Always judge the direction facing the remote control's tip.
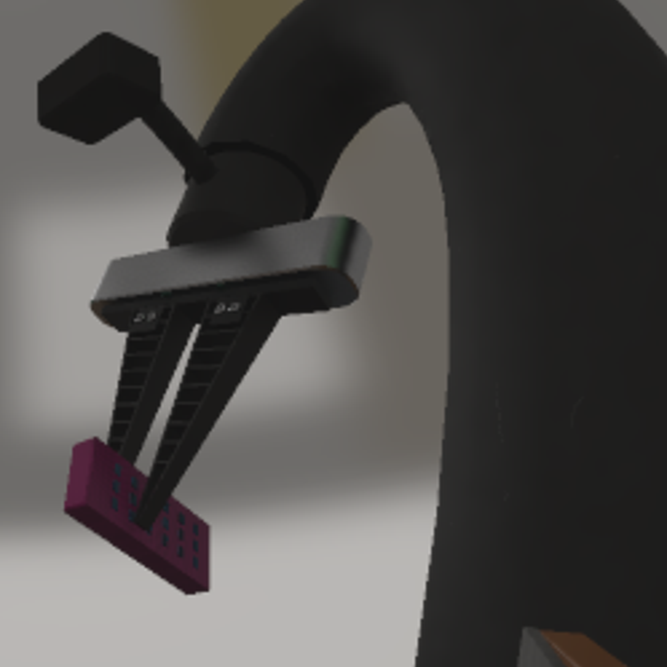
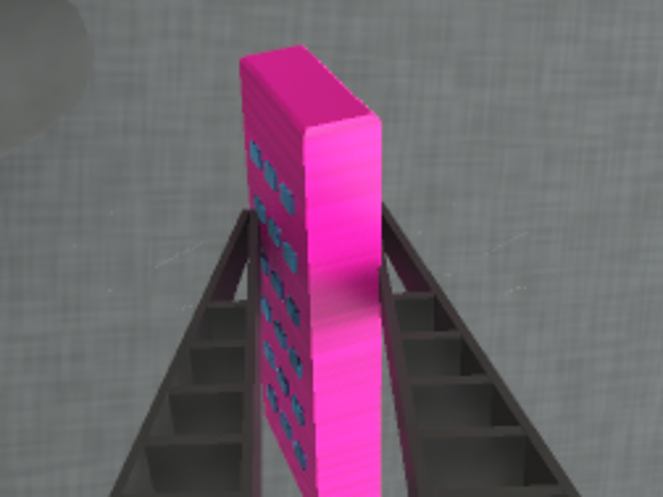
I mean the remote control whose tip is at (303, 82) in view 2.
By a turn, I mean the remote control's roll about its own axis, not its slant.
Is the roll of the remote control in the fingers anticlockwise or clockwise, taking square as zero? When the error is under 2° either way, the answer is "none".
Anticlockwise
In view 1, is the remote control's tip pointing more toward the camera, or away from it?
Toward
